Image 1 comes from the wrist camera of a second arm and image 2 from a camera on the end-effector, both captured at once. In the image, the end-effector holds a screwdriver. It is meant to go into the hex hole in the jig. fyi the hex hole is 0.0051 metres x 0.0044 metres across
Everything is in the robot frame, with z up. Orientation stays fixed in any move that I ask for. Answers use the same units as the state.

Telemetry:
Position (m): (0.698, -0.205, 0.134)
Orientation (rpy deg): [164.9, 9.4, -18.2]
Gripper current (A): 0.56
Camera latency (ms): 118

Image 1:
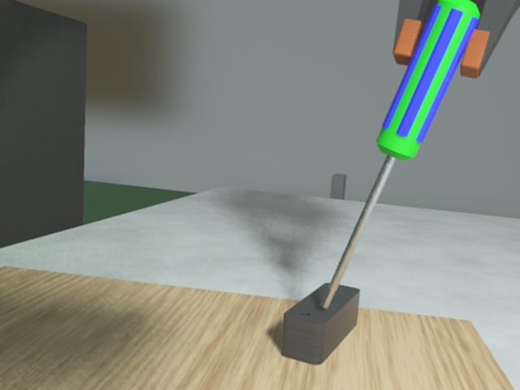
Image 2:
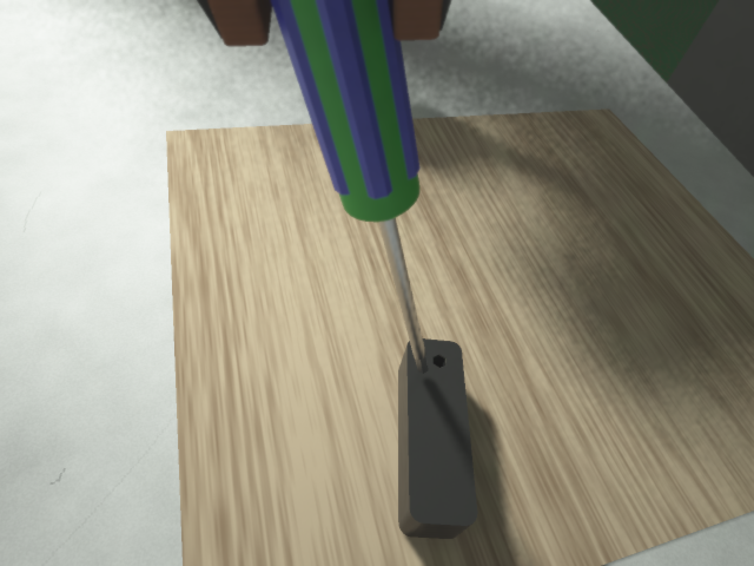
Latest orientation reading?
[164.9, 9.4, -18.2]
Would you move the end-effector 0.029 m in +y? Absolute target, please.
(0.698, -0.176, 0.134)
